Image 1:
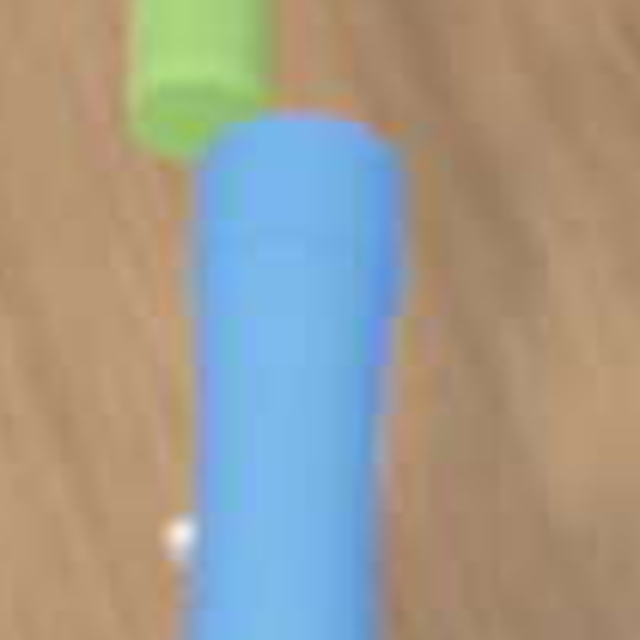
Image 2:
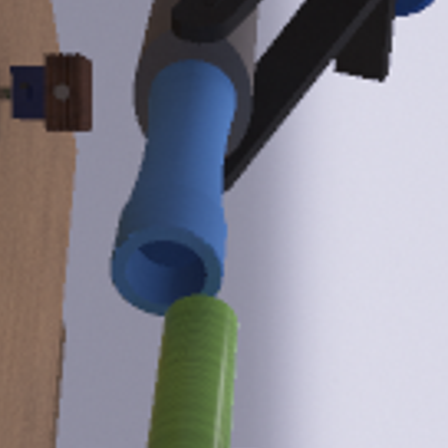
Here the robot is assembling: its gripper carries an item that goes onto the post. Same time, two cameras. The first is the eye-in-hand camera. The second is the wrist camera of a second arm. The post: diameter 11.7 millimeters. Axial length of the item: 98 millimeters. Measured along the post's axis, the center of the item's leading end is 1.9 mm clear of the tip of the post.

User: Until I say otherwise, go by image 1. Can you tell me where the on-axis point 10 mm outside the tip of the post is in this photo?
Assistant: [195, 220]

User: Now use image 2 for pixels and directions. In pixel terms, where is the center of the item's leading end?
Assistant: [166, 273]

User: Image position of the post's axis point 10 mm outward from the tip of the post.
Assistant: [205, 281]

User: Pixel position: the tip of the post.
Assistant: [201, 322]

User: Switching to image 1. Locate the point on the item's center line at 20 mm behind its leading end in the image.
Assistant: [288, 378]

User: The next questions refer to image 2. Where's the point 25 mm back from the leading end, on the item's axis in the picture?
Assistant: [179, 185]

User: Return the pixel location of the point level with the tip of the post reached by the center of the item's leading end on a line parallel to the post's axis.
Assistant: [165, 281]

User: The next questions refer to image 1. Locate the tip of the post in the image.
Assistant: [196, 121]

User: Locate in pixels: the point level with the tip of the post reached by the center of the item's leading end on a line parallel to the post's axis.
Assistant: [296, 156]

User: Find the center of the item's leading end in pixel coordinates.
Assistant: [296, 175]

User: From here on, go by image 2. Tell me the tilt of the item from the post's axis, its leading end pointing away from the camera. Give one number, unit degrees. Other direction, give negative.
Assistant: -3

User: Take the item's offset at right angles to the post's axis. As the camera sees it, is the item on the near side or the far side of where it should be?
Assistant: the near side

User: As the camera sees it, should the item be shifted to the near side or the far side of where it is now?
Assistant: the far side
